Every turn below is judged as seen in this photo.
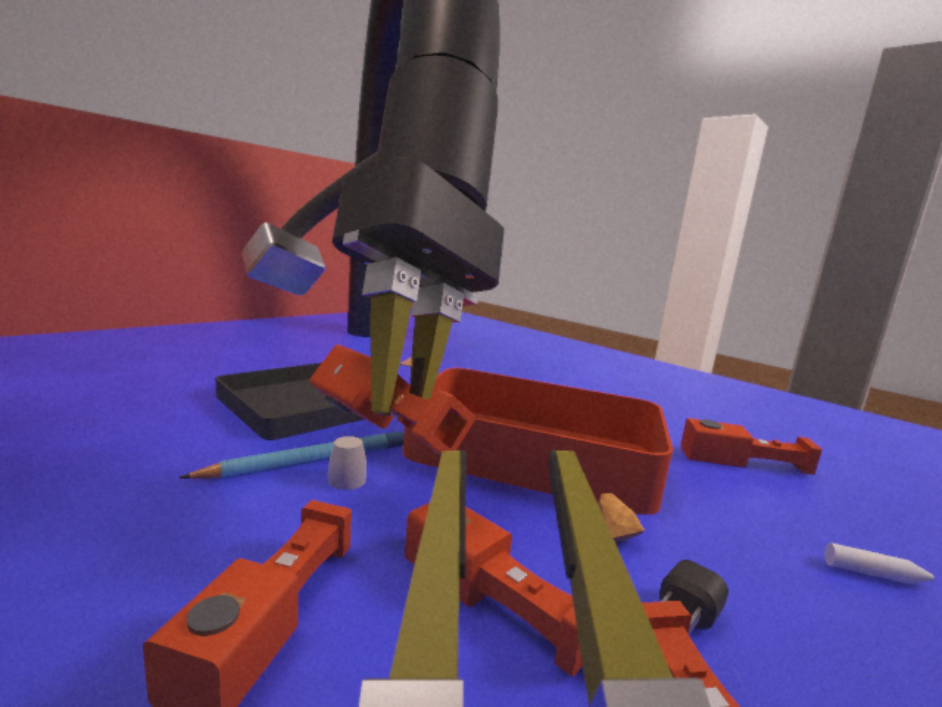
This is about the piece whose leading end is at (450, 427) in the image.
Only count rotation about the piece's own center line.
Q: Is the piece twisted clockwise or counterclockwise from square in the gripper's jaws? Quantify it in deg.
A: clockwise, 20°
